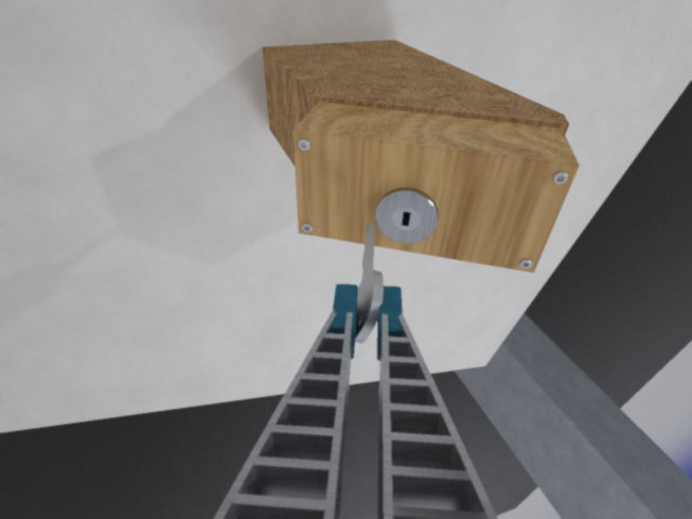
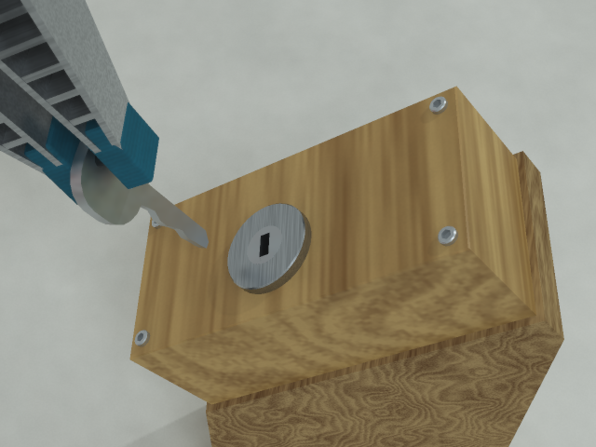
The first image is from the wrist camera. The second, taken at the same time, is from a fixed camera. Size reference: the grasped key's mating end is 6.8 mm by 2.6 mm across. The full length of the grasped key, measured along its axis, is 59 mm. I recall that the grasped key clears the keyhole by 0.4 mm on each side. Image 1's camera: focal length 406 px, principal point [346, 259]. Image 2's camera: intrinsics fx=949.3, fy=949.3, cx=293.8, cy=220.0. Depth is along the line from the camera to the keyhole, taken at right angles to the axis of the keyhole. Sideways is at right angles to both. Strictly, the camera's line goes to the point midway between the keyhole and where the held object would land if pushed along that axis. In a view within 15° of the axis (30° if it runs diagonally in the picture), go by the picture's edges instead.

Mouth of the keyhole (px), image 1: [406, 218]
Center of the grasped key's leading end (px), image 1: [369, 224]
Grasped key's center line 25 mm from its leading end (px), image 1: [367, 264]
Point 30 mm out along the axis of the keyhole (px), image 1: [397, 258]
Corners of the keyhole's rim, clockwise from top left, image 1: [403, 211], [410, 212], [408, 226], [401, 225]
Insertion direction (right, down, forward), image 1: [0.23, -0.61, 0.76]
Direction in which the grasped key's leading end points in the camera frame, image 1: [0.07, -0.71, 0.70]
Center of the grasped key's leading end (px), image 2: [204, 244]
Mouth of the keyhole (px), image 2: [264, 244]
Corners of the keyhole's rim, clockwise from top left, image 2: [260, 235], [269, 232], [268, 254], [259, 257]
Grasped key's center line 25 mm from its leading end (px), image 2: [157, 208]
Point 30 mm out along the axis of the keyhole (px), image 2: [198, 194]
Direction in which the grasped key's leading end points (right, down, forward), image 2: [0.44, 0.42, 0.79]
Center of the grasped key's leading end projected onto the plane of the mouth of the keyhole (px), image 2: [224, 259]
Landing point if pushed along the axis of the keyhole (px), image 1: [373, 213]

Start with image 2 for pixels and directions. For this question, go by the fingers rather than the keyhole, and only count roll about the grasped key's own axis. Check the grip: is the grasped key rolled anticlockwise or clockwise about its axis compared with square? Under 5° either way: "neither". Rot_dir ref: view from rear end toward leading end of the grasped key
Clockwise

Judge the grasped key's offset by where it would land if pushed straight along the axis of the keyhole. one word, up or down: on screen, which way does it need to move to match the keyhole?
up

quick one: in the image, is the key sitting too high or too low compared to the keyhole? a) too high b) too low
b

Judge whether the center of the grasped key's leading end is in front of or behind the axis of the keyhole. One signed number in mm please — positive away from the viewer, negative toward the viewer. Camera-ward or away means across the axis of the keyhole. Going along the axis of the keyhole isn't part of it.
11

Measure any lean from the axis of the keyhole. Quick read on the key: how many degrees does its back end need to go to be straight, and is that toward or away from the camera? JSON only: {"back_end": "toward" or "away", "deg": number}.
{"back_end": "away", "deg": 12}

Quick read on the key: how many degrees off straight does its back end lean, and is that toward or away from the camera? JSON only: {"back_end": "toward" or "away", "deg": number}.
{"back_end": "toward", "deg": 12}

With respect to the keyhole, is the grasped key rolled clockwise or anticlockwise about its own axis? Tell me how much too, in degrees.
18° clockwise

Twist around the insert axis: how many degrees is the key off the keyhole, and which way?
18°, clockwise

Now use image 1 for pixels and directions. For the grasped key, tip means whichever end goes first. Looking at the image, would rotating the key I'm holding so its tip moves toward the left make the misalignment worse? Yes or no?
Yes

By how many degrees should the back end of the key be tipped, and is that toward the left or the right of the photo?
10°, toward the left.
